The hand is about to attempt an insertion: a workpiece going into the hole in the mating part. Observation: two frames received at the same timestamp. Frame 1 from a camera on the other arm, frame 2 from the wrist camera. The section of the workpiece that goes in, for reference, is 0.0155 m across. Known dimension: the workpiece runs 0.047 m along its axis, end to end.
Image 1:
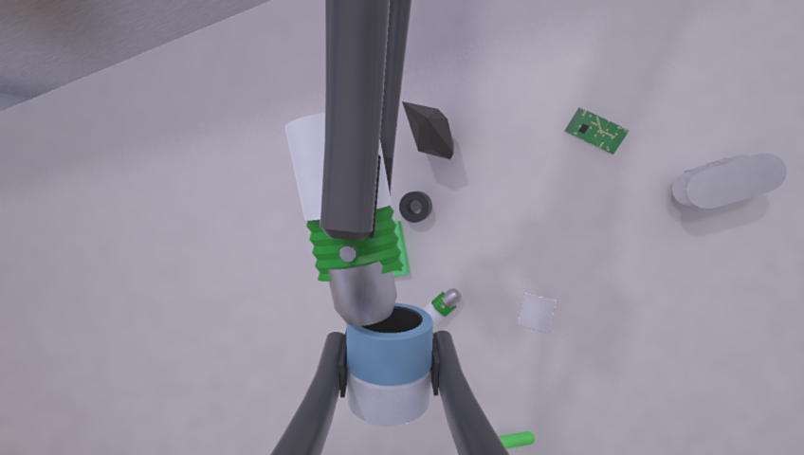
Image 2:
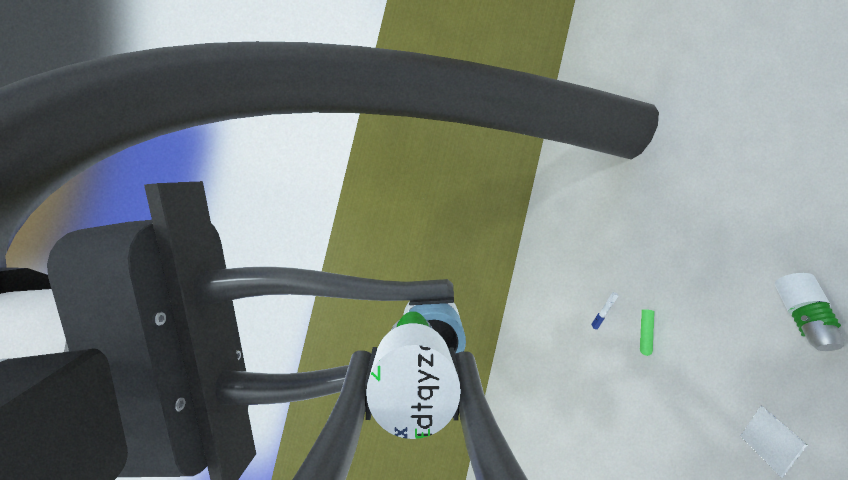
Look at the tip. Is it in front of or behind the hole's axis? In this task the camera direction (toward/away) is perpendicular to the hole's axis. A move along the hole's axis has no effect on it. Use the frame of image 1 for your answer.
In front
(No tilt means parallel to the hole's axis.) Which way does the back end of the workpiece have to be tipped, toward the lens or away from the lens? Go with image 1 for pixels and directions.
Toward the lens
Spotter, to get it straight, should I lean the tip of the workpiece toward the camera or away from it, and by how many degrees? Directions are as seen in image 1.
Away from the camera, 2°
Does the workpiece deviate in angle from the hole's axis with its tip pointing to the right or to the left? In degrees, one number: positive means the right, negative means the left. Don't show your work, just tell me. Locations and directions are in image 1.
11
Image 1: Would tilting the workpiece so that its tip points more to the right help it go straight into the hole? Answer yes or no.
no
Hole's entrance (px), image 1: [390, 318]
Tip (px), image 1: [368, 315]
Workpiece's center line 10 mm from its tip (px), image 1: [361, 276]
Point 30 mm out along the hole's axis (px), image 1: [391, 206]
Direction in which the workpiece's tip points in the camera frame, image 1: [0.17, 0.98, 0.14]
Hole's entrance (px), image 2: [433, 342]
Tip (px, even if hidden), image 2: [412, 336]
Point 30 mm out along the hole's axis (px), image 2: [439, 392]
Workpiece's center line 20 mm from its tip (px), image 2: [412, 353]
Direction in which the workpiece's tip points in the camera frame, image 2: [-0.04, 0.00, 1.00]
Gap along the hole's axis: 3.9 mm
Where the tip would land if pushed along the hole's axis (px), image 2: [412, 331]
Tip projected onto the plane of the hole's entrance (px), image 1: [368, 330]
